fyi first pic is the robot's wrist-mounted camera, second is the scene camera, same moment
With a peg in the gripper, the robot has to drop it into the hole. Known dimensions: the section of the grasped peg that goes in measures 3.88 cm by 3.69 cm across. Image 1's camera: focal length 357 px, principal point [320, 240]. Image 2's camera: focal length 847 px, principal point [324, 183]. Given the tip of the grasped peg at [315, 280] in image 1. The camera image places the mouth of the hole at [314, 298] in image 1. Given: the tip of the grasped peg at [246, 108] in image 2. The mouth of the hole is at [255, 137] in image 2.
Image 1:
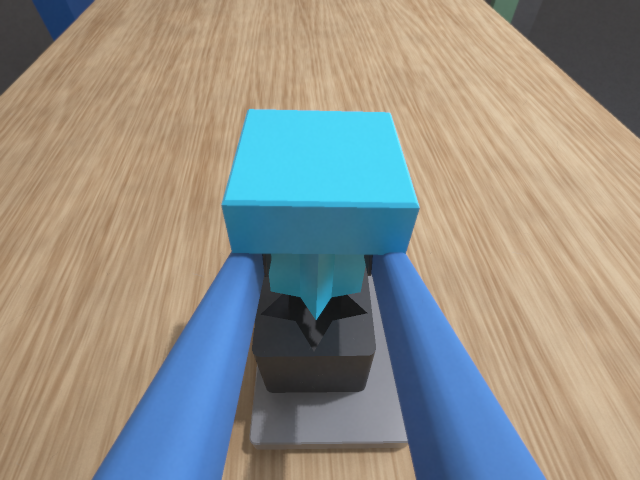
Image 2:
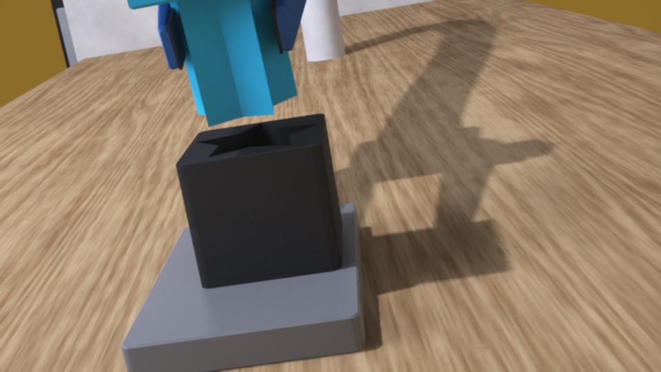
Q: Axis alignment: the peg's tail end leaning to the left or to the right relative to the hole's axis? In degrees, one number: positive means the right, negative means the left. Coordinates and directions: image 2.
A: -2.6
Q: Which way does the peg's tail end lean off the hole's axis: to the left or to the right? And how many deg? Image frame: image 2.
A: Left, 2.6°
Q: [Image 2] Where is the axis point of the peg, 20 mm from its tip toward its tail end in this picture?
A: [233, 56]
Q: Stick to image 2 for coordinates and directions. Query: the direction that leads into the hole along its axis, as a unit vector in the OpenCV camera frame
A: [0.16, 0.95, 0.28]
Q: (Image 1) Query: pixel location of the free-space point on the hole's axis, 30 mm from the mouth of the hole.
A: [312, 259]
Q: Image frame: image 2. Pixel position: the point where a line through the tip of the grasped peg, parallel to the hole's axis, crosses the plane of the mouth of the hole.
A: [251, 139]
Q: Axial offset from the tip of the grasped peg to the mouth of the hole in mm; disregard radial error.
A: 11.9 mm
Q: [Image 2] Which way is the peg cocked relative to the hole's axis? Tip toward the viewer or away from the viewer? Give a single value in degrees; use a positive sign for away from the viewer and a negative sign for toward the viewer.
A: 3.2
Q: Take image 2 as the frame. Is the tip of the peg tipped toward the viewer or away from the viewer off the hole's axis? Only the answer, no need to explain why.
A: Away
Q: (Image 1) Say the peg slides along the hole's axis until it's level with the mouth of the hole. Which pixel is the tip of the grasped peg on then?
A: [316, 294]
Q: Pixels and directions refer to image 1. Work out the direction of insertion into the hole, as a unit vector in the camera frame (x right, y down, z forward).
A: [0.01, 0.64, 0.76]
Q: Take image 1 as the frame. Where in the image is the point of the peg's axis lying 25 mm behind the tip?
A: [317, 241]
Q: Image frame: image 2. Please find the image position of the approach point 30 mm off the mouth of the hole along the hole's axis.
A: [240, 59]
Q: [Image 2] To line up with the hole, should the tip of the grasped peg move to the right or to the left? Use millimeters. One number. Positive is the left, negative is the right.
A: -1.3
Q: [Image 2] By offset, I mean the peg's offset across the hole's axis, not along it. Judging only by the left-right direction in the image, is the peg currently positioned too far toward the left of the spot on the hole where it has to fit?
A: Yes
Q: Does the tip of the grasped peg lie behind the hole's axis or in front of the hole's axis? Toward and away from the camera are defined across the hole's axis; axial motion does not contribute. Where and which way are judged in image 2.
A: In front
